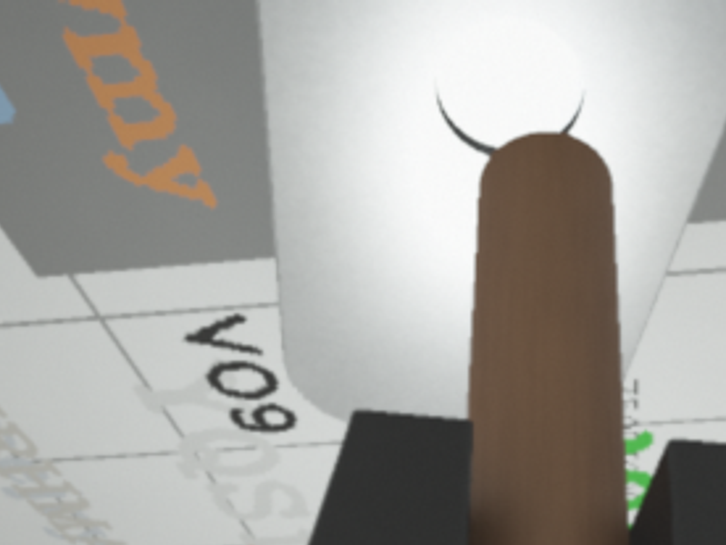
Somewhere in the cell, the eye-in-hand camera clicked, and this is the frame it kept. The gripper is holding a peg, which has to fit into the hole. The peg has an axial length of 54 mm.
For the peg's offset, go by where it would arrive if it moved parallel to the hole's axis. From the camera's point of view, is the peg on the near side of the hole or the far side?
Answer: The far side.
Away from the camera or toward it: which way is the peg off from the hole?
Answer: away
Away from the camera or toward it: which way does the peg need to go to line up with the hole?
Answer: toward
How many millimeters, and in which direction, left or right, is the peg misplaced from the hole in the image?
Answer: 3 mm, right
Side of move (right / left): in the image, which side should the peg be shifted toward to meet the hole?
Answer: Left
